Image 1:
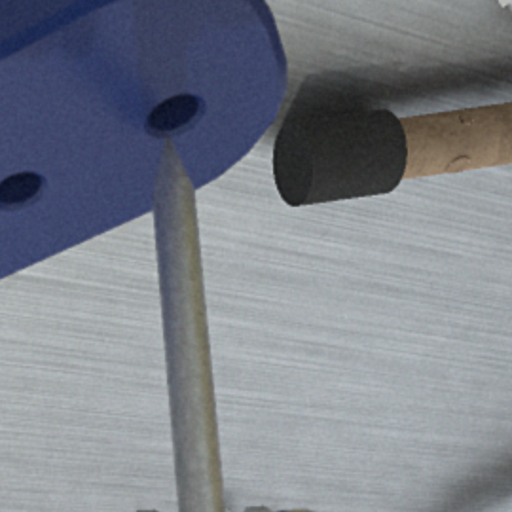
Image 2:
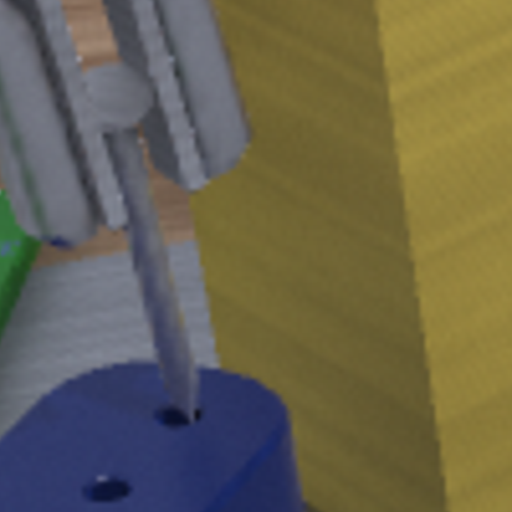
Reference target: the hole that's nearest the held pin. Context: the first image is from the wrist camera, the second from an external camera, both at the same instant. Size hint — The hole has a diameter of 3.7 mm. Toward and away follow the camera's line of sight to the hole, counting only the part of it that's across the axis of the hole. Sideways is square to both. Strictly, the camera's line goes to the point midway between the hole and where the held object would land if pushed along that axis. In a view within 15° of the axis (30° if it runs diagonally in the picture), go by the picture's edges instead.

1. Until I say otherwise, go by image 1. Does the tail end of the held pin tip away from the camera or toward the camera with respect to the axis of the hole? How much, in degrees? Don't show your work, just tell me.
Away, 7°
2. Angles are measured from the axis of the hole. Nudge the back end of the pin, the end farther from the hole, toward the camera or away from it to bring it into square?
Toward the camera
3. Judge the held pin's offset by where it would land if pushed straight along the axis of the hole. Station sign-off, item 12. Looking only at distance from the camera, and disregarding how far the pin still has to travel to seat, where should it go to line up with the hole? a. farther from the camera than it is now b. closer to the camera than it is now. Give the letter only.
b
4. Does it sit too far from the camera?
Yes.
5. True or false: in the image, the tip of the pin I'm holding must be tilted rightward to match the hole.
False
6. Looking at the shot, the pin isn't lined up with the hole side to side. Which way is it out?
Left
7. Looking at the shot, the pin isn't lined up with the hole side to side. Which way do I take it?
Right
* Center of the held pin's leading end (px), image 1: (168, 139)
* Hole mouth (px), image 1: (175, 116)
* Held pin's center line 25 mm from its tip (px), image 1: (198, 467)
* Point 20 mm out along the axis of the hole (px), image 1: (272, 342)
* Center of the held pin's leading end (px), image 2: (191, 420)
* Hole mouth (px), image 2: (179, 412)
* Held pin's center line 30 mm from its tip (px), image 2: (127, 170)
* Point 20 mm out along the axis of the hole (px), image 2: (141, 208)
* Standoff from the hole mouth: 0.0 cm
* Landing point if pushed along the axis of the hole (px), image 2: (191, 422)
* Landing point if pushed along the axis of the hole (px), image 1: (167, 137)
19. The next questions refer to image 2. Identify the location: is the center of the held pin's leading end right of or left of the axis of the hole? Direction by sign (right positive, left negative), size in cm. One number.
+0.1
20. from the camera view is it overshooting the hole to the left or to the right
to the right
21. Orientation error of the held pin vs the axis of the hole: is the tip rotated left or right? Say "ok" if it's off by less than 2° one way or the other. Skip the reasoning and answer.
Right
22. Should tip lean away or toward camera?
toward
